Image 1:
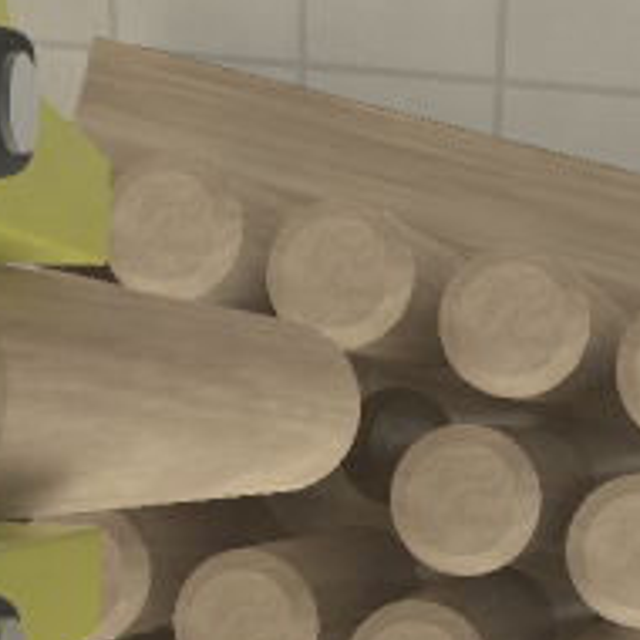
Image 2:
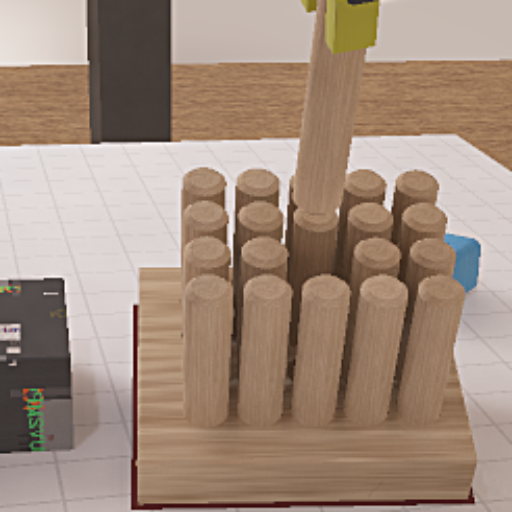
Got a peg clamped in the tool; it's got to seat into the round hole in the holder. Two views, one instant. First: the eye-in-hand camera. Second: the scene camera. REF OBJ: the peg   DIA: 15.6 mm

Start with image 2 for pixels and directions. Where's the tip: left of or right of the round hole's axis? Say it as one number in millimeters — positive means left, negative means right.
3.3
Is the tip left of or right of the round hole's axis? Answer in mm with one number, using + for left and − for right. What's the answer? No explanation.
3.3
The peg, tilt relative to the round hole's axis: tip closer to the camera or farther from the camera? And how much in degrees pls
Closer, 1°
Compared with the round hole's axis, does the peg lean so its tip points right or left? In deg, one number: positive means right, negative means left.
-2
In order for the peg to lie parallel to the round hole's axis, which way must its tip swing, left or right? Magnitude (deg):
Right, 2°
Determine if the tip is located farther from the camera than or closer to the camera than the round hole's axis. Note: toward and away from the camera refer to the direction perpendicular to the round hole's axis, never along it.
Closer
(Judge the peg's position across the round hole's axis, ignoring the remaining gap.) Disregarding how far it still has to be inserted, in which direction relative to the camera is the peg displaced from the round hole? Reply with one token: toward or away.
toward
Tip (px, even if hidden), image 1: x=283, y=405
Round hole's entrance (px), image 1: x=397, y=447
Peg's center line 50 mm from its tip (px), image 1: x=63, y=395
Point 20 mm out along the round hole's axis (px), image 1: x=365, y=448
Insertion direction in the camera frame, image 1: [0.18, -0.02, 0.98]
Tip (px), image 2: x=316, y=203
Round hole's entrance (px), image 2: x=308, y=371
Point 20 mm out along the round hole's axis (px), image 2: x=312, y=331
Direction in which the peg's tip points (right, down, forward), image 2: [-0.11, 0.69, 0.71]
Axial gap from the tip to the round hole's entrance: 80.4 mm
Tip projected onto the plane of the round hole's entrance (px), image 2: x=298, y=382
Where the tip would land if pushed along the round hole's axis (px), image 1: x=438, y=415
